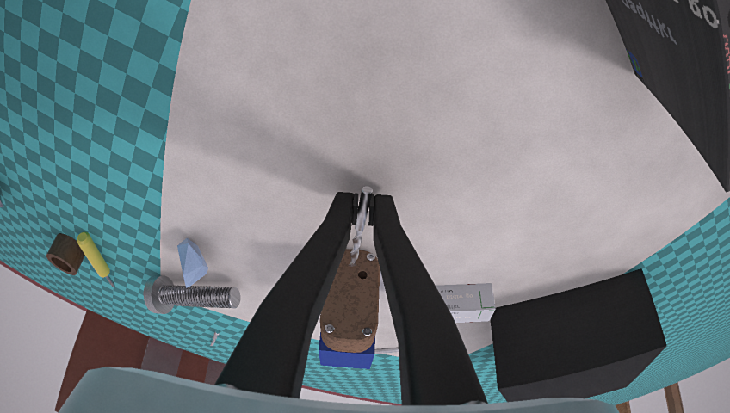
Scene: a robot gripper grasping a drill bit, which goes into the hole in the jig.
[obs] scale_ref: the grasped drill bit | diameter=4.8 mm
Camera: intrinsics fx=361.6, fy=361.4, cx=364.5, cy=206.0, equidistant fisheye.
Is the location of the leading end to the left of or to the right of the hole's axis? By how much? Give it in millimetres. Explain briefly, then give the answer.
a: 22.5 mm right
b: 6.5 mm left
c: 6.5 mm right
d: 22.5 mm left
Leading end at (351, 264), hole at (362, 274)
Gap along the axis ≈ 2.2 mm
Pushed straight in, it lands at (351, 267)
Its miss has a component of 11.7 px left
Scale that way ≈ 1.81 px/mm
Offset = 11.7 / 1.81 = 6.5 mm
Answer: b

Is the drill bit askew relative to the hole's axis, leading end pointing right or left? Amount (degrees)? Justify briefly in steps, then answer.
Leading end at (351, 264)
50 mm back along its center line: (364, 203)
If it were straight, that would be at (356, 205)
The difference has a component of 7.2 px right
At about 2.26 px/mm, that's 7.2 / 2.26 = 3.2 mm
Its rear end leans asin(3.2 / 50) = 4° that way, so its leading end points left
Answer: left, 4 degrees

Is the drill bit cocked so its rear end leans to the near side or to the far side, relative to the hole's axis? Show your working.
Leading end at (351, 264)
50 mm back along its center line: (364, 203)
If it were straight, that would be at (356, 205)
The difference has a component of 3.0 px to the far side
At about 1.7 px/mm, that's 3.0 / 1.7 = 1.8 mm
Its rear end leans asin(1.8 / 50) = 2° that way, so its leading end points to the near side
Answer: far side

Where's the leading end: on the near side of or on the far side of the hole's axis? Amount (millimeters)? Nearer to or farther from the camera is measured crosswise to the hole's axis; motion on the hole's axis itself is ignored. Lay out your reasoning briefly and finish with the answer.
Leading end at (351, 264), hole at (362, 274)
Gap along the axis ≈ 2.2 mm
Pushed straight in, it lands at (351, 267)
Its miss has a component of 6.5 px to the far side
Scale that way ≈ 1.55 px/mm
Offset = 6.5 / 1.55 = 4.2 mm
Answer: far side, 4.2 mm

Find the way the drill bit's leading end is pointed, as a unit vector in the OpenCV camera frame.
[-0.14, 0.67, 0.73]

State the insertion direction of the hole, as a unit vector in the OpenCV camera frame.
[-0.07, 0.65, 0.76]

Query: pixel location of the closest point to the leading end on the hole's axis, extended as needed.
(362, 272)
